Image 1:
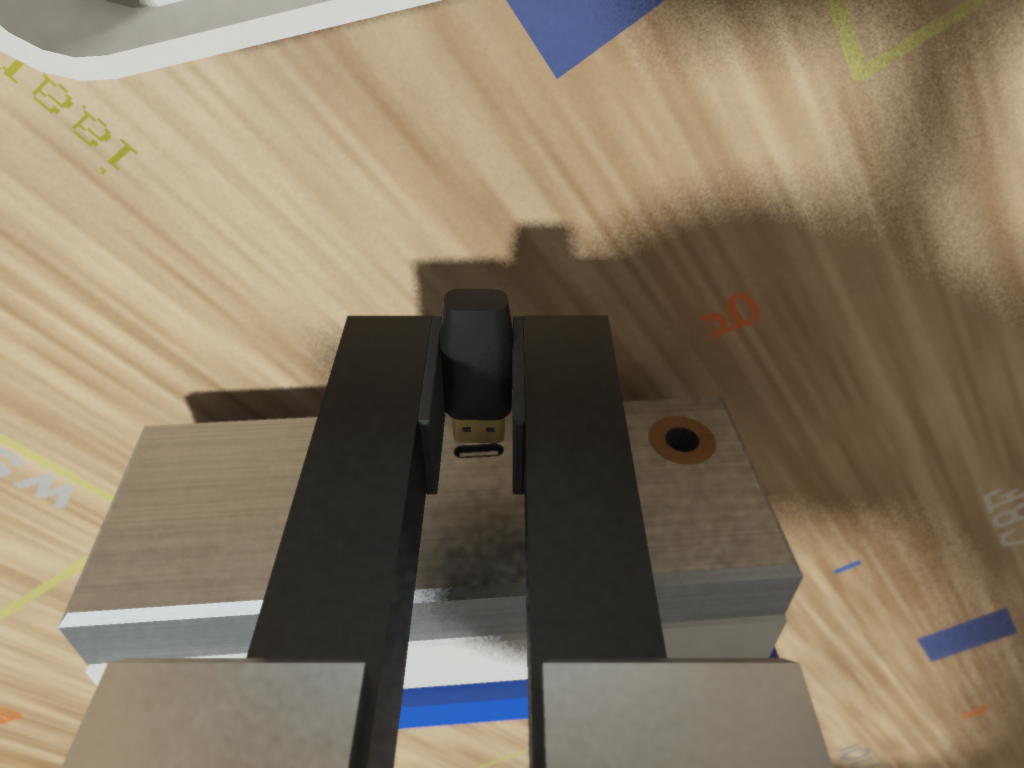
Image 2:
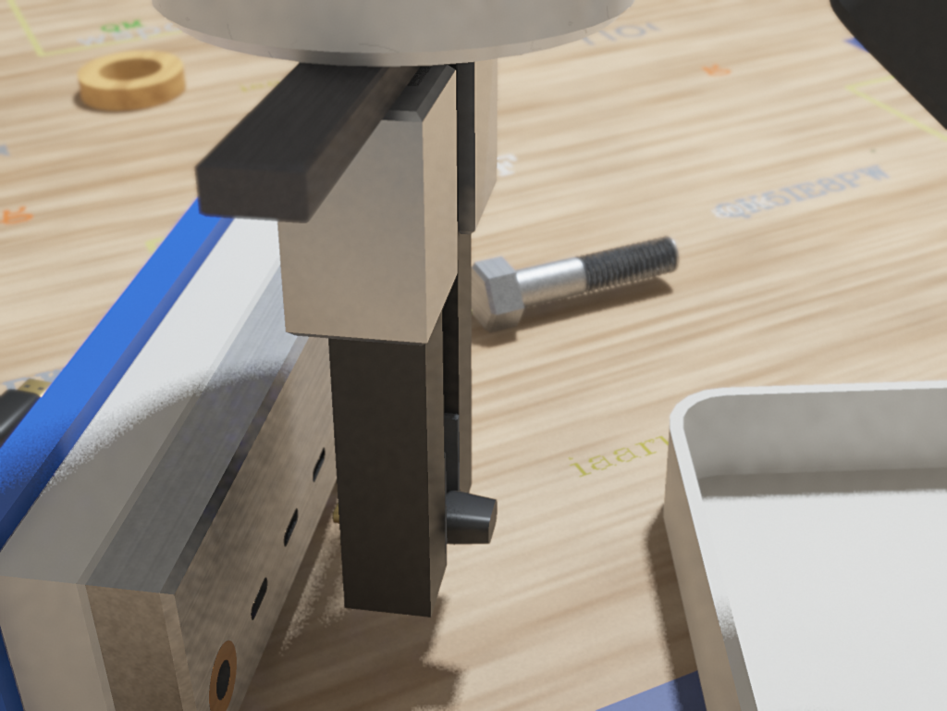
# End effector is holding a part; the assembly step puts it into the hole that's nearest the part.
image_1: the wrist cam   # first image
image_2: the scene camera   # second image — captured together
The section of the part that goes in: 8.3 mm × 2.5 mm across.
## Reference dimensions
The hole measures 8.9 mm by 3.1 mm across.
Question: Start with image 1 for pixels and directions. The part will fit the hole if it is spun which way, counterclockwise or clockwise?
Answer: counterclockwise

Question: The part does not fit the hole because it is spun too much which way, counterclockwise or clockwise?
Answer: clockwise

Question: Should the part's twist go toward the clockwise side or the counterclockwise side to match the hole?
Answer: counterclockwise

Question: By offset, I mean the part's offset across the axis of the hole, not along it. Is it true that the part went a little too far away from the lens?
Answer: No

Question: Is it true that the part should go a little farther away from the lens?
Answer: Yes

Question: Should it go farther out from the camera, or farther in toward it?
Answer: Farther out from the camera, 5.9 mm.
